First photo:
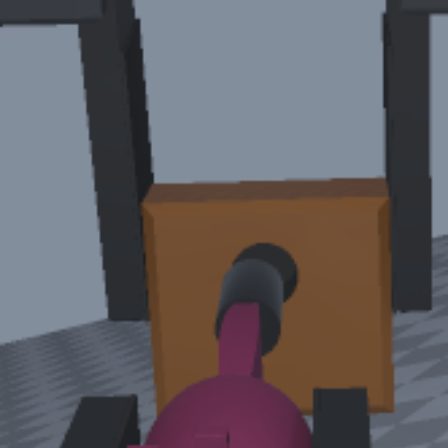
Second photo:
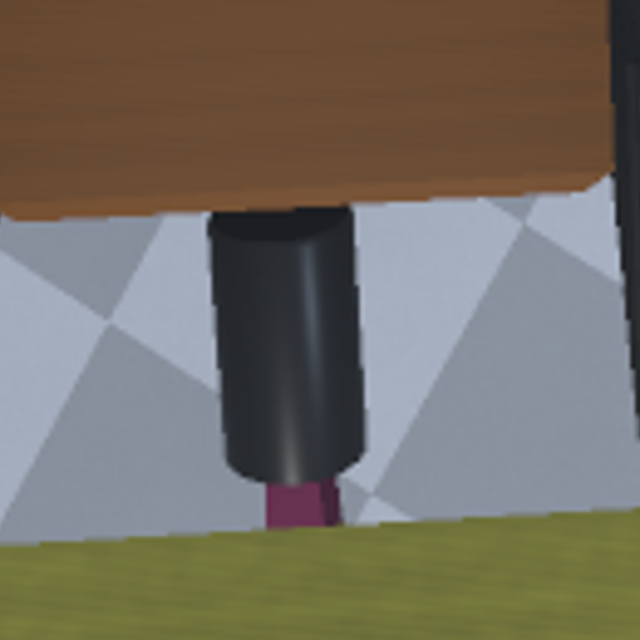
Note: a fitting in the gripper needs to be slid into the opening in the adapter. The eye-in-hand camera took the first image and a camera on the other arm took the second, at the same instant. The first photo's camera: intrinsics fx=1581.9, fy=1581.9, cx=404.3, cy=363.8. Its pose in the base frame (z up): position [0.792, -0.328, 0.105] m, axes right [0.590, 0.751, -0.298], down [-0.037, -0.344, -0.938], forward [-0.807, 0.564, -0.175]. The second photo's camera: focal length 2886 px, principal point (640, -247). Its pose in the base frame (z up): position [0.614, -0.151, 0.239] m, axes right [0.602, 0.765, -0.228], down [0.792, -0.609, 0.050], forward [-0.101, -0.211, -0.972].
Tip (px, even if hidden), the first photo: (253, 287)
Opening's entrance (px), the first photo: (264, 275)
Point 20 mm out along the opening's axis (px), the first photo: (258, 314)
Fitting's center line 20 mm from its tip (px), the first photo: (245, 343)
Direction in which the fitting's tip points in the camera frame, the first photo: [-0.04, -0.40, 0.92]
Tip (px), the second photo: (280, 211)
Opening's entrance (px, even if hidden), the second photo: (301, 159)
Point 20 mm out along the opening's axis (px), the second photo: (321, 487)
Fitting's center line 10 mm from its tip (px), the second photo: (290, 368)
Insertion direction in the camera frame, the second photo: [-0.04, -0.98, -0.17]
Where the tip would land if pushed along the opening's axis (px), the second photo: (276, 156)
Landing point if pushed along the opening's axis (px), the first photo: (254, 281)
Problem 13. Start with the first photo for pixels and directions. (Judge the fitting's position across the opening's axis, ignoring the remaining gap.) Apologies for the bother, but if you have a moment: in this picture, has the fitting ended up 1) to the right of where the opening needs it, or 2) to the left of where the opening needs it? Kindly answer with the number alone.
2
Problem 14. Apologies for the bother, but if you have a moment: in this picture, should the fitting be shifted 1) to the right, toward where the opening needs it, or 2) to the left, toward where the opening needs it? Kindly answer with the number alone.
1
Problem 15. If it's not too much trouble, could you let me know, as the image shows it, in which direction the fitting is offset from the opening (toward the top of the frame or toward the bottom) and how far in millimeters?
Toward the bottom of the frame, 0.7 mm
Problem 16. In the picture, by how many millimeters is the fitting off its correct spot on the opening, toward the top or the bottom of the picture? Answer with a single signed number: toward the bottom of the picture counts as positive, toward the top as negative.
+0.7 mm
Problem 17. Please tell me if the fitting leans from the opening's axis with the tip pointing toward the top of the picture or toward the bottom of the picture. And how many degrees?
6° up
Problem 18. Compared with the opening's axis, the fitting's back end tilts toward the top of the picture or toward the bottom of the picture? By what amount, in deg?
6° down
